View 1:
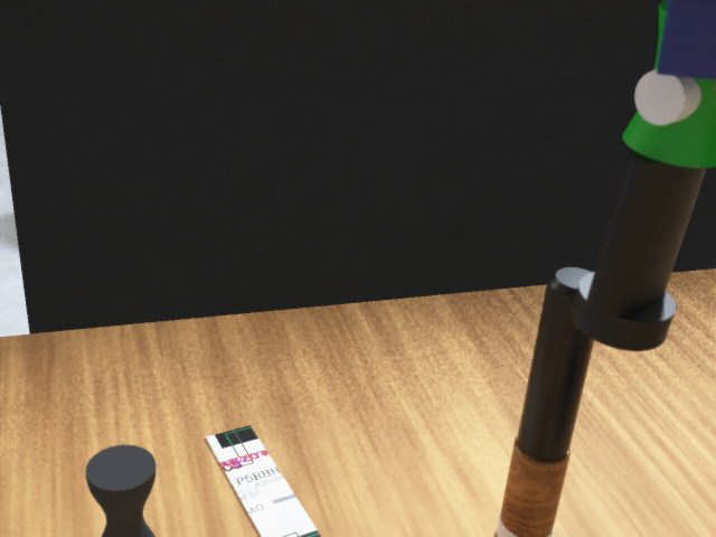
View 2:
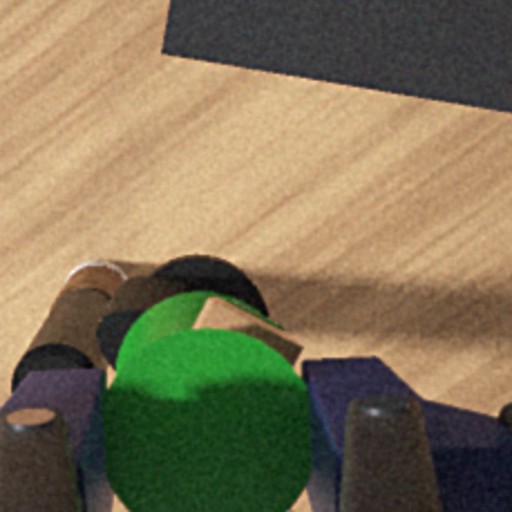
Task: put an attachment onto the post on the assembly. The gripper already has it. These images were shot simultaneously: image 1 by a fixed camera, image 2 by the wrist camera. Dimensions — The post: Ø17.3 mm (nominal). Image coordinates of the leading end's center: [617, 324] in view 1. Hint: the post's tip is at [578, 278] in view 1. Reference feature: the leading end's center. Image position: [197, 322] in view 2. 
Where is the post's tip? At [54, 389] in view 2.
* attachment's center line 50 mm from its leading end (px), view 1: [671, 151]
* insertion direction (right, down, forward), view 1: [-0.07, 0.87, 0.48]
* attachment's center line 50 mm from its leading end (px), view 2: [202, 376]
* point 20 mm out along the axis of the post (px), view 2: [40, 420]
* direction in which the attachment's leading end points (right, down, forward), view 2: [0.05, -0.07, 1.00]
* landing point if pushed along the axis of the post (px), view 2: [197, 318]
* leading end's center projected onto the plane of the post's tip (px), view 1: [615, 334]
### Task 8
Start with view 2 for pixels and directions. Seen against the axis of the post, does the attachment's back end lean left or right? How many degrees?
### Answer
0°
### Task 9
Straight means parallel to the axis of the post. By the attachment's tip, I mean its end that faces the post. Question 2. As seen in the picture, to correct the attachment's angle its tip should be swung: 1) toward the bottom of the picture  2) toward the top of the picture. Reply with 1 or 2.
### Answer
2
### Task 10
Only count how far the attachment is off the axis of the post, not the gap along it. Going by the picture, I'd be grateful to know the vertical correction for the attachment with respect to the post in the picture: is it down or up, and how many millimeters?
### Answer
Down, 14 mm
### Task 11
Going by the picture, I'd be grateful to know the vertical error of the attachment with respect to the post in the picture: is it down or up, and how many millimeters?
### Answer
Up, 14 mm
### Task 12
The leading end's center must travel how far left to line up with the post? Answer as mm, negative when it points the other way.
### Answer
27
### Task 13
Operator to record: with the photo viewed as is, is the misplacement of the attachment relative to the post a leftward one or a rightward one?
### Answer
Rightward
